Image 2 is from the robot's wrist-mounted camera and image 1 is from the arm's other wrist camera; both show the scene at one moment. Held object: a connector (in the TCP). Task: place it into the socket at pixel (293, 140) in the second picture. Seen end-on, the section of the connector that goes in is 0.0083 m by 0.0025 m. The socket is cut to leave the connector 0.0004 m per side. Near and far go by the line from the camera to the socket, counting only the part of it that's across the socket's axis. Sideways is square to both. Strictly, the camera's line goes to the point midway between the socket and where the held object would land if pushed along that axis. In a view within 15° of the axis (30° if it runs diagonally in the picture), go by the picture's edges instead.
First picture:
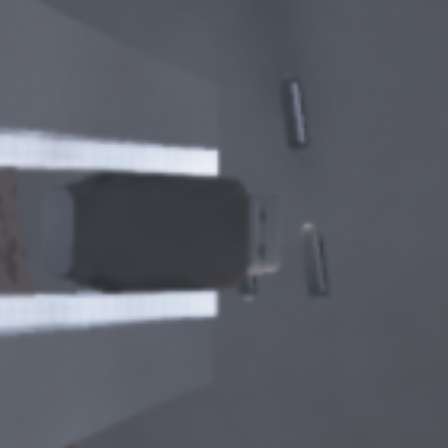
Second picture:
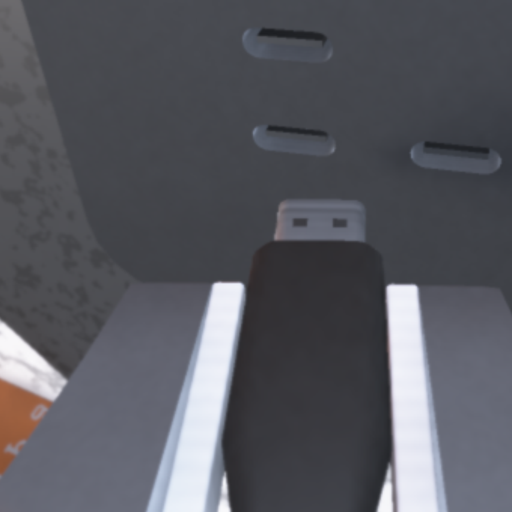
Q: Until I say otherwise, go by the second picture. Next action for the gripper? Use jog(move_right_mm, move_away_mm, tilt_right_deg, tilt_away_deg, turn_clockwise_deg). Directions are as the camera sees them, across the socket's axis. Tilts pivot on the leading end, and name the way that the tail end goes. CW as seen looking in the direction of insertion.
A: jog(-5.3, -0.1, -11, 1, -1)
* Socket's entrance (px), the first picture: [314, 263]
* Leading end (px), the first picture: [273, 233]
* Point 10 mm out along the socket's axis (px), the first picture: [252, 282]
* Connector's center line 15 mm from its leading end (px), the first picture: [172, 232]
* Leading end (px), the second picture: [321, 207]
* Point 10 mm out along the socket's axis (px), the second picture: [264, 200]
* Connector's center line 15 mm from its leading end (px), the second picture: [313, 341]
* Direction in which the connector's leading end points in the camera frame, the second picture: [0.01, -0.58, 0.81]
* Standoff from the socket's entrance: 8 mm
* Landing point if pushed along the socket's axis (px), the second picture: [339, 160]
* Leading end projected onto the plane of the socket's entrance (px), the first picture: [321, 220]
